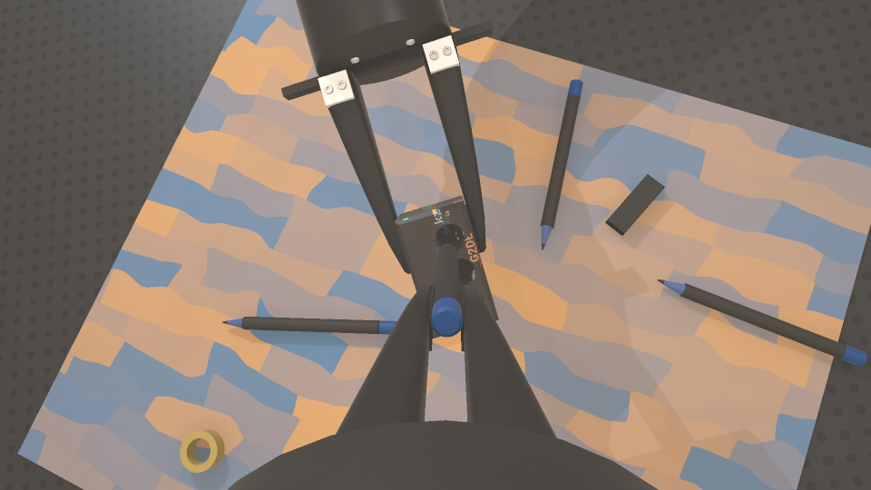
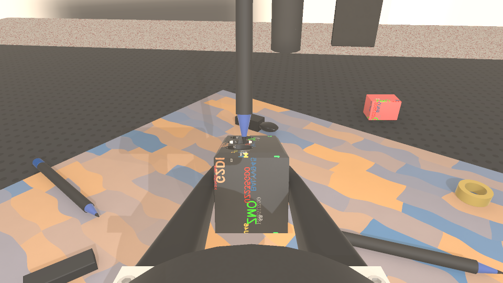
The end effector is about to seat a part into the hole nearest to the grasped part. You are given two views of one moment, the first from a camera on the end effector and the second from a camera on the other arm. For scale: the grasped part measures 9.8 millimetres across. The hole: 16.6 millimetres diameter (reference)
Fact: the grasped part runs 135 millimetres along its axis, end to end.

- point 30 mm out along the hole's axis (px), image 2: (239, 95)
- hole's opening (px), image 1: (450, 238)

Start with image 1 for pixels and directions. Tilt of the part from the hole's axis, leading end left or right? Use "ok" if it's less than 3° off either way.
ok

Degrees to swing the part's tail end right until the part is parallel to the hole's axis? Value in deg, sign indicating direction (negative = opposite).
0
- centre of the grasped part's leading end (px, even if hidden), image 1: (447, 246)
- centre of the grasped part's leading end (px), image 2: (244, 143)
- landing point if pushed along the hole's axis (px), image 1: (447, 246)
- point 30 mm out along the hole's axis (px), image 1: (450, 247)
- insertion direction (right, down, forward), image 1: [0.02, -0.16, 0.99]
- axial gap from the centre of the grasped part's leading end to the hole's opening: 0.0015 m

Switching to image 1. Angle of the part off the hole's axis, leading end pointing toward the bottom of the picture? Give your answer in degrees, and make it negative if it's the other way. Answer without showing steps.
-1
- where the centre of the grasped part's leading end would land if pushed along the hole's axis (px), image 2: (244, 146)
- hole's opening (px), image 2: (239, 147)

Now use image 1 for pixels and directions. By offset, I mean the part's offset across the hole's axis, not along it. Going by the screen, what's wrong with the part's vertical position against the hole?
It's low
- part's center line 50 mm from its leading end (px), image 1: (447, 265)
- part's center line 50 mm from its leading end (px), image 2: (244, 58)
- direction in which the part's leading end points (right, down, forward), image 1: [0.02, -0.17, 0.99]
